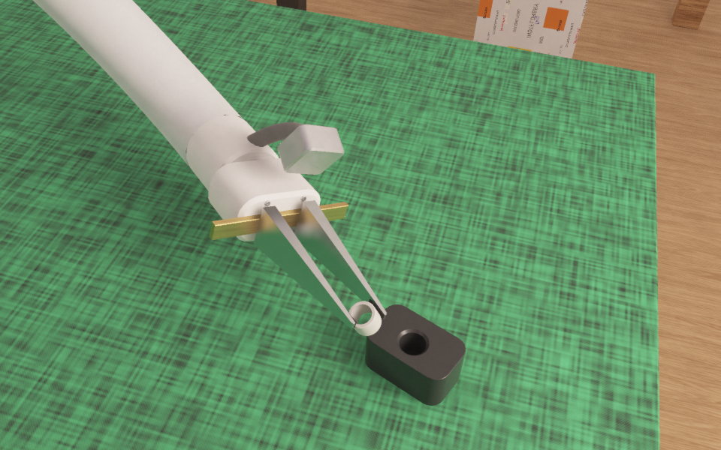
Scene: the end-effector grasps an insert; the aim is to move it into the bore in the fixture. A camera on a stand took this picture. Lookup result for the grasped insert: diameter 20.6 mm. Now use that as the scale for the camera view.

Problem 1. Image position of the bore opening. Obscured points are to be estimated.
(412, 342)
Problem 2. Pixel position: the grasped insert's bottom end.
(367, 322)
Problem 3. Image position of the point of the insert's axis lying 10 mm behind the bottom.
(363, 317)
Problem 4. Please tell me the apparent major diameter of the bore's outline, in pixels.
28
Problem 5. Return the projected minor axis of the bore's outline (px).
22
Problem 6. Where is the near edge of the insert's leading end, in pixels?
(367, 335)
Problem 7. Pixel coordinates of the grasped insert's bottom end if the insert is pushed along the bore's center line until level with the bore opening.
(365, 347)
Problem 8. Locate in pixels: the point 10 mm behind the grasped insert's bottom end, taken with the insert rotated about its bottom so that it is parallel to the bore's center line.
(368, 313)
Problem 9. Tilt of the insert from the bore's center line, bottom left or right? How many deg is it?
17° right
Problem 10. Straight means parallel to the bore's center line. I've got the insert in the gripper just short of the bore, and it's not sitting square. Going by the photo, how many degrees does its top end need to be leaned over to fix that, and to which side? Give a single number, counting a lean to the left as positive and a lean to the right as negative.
-17°
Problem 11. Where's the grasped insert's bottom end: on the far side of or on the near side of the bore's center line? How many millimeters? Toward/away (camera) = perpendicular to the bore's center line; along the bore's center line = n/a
10.0 mm to the near side
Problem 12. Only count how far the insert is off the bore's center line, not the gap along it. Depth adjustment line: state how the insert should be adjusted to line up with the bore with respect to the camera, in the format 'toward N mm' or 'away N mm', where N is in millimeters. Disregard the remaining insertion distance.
away 10.0 mm
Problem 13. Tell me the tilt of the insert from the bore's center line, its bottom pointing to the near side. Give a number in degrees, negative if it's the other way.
-18
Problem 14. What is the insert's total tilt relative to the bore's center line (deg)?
24
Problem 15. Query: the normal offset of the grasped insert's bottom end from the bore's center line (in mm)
36.3
